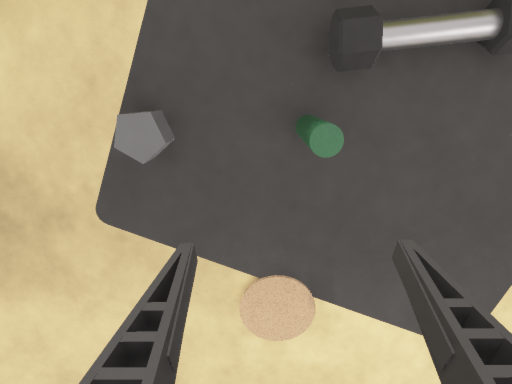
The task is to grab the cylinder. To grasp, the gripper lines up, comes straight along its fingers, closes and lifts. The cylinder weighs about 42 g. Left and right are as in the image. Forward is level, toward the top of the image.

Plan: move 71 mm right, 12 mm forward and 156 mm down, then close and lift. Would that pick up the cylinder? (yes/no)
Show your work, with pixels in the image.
Open fingertips: [322, 145] and [407, 143]
Their height above the table: 73 mm
Way in: a finger hits the cylinder at [326, 157].
Answer: no

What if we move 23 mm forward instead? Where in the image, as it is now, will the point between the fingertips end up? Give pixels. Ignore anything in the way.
[297, 184]

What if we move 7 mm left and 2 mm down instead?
[274, 248]

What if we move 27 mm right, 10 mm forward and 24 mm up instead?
[412, 262]

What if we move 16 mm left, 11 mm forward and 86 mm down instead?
[253, 163]

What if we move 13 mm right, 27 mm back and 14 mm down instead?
[320, 295]

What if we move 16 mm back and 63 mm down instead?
[281, 221]

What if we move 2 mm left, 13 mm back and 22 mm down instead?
[283, 253]

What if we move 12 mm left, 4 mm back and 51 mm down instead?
[259, 209]
